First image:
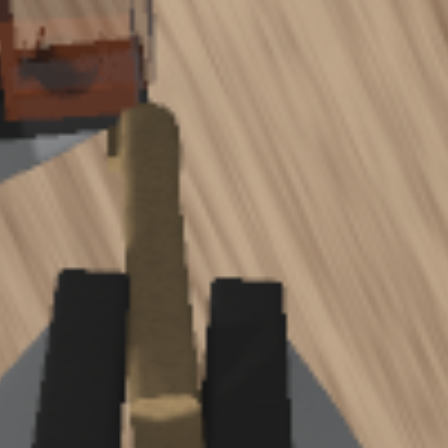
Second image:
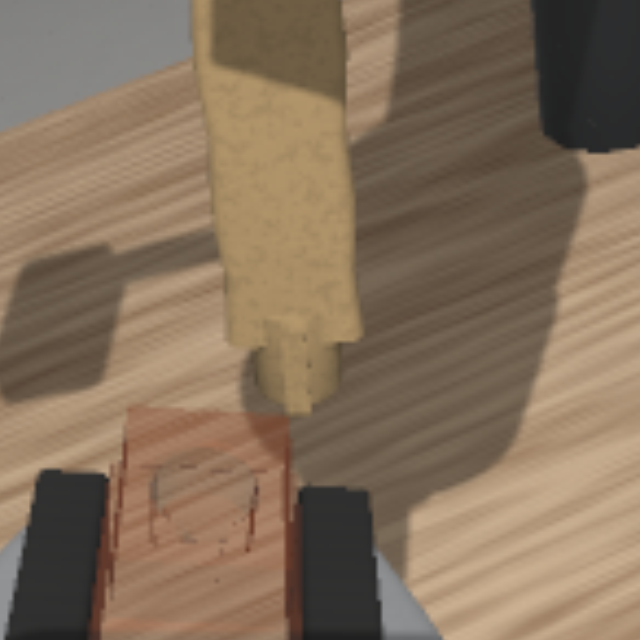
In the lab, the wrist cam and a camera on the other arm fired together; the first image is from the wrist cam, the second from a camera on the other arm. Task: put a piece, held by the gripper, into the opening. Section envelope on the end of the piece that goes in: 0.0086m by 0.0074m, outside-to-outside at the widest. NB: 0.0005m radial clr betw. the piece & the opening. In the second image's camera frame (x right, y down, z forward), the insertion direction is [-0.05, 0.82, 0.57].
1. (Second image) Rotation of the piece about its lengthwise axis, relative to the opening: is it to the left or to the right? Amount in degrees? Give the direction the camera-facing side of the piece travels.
0°
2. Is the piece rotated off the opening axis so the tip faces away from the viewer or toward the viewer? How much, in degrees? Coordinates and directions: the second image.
3° toward
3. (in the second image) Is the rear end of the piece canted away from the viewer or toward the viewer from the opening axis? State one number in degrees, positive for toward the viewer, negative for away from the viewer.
-3
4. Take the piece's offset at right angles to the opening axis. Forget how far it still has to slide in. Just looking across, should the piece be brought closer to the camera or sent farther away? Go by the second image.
closer
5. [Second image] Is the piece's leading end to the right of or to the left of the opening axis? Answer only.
Right
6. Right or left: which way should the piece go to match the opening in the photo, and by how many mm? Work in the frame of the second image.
Left, 7 mm
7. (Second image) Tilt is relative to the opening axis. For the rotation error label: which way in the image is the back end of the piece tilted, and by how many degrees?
Left, 9°
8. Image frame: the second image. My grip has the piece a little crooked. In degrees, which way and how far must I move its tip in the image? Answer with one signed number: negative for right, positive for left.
9°
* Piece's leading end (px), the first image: [147, 130]
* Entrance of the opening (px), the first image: [67, 68]
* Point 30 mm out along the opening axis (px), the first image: [45, 219]
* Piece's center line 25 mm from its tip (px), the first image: [154, 228]
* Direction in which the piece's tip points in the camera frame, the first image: [-0.05, -0.29, 0.96]
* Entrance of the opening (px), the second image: [205, 482]
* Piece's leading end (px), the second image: [299, 378]
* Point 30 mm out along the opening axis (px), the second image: [227, 176]
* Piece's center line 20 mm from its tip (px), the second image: [281, 176]
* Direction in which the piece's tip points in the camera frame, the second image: [0.10, 0.85, 0.51]
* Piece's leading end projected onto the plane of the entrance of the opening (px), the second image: [295, 405]
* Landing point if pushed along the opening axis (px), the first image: [148, 116]
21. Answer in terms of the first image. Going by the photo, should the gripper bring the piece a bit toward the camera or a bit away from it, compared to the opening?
A bit toward the camera, 6 mm.
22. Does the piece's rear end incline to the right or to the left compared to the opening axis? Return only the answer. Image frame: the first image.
Right
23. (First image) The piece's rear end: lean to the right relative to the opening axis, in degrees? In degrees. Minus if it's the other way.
2
